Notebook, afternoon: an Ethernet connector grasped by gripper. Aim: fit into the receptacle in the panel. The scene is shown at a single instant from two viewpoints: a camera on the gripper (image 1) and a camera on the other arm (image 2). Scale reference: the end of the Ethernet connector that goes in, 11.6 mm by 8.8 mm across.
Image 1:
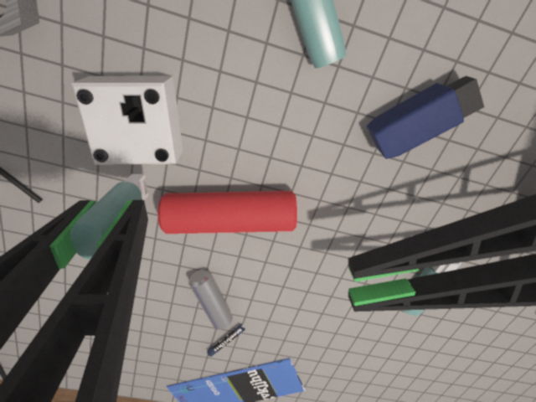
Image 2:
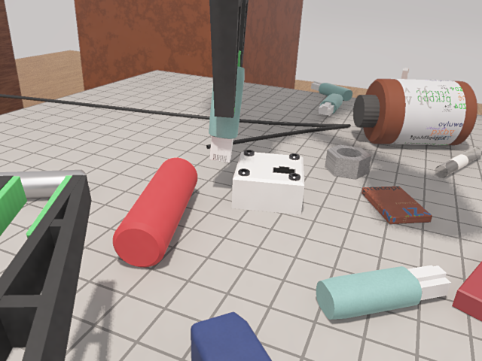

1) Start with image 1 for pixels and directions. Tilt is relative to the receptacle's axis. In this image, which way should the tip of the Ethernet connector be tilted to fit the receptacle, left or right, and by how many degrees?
Left, 1.5 degrees

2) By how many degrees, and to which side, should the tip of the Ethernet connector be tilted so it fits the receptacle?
1.5° to the left

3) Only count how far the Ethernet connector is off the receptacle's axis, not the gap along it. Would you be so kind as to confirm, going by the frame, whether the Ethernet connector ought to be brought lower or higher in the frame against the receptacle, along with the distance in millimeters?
Higher, 37.3 mm

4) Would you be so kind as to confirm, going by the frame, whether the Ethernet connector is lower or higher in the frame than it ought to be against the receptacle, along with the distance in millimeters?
Lower, 37.3 mm

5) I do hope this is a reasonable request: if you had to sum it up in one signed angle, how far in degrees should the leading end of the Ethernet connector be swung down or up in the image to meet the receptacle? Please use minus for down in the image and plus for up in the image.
+4.0°

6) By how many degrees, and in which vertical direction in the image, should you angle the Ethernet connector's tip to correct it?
4.0° up
